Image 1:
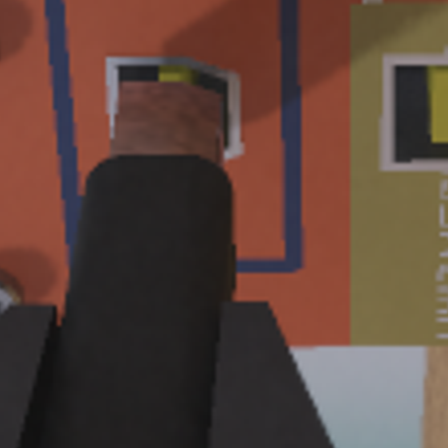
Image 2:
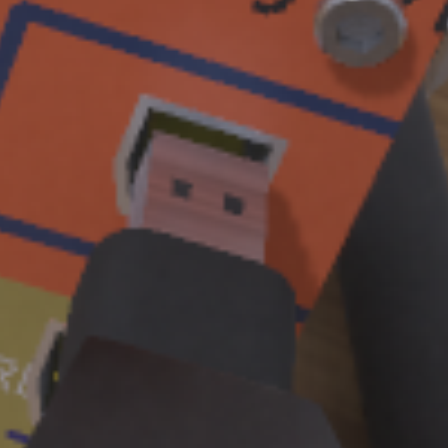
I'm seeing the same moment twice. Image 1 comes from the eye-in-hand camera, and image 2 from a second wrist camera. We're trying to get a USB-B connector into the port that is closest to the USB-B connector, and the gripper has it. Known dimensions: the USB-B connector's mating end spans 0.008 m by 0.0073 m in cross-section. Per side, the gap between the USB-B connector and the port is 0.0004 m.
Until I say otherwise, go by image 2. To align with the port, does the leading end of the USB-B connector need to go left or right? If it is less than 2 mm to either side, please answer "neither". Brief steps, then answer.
Tip at (194, 188), port at (191, 173)
Gap along the axis ≈ 1.6 mm
Pushed straight in, it lands at (195, 174)
Its miss has a component of 3.8 px right
Scale that way ≈ 14.84 px/mm
Offset = 3.8 / 14.84 = 0.3 mm
Answer: neither
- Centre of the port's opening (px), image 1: (174, 114)
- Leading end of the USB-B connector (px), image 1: (173, 124)
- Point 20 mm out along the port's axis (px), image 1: (154, 293)
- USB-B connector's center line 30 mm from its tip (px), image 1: (140, 416)
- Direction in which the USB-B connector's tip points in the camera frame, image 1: [0.01, -0.49, 0.87]
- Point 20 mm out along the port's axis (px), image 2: (171, 368)
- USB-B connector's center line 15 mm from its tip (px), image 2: (179, 333)
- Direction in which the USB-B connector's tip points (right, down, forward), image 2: [0.00, -0.49, 0.87]
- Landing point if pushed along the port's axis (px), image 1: (174, 111)
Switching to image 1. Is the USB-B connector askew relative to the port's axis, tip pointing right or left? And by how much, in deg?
0 degrees
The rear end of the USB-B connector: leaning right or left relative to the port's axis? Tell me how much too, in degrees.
0 degrees
